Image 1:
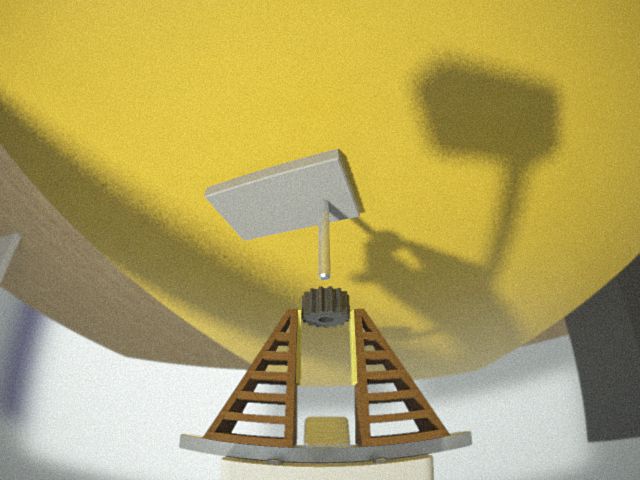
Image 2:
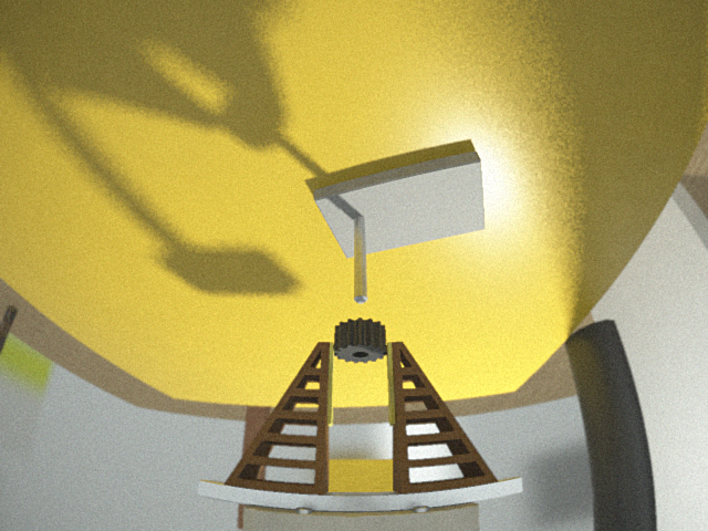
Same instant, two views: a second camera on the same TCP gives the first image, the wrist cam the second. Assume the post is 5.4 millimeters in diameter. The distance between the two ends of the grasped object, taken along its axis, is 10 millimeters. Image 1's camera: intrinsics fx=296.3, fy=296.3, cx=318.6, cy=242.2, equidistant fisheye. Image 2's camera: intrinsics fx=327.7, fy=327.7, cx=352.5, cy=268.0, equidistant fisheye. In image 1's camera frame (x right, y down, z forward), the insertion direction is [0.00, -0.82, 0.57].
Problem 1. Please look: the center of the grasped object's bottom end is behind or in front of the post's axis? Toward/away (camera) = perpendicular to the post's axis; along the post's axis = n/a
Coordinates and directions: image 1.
In front

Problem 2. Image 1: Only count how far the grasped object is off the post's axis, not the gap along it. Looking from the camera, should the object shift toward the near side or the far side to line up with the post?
Far side

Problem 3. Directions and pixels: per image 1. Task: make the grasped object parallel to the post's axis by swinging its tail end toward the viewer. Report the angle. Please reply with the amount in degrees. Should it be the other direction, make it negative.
-1

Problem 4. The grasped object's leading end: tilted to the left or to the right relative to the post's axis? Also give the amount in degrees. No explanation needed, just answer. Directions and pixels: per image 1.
0 deg
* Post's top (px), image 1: [324, 278]
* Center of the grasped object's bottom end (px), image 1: [325, 296]
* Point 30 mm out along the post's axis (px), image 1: [325, 343]
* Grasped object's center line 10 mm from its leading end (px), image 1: [325, 318]
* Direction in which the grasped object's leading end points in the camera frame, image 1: [0.00, -0.81, 0.59]
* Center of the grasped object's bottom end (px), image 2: [360, 329]
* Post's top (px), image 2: [360, 301]
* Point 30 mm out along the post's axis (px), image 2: [361, 374]
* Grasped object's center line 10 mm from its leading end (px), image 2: [360, 353]
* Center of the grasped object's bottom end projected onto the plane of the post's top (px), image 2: [359, 305]
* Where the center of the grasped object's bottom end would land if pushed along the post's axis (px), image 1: [325, 274]
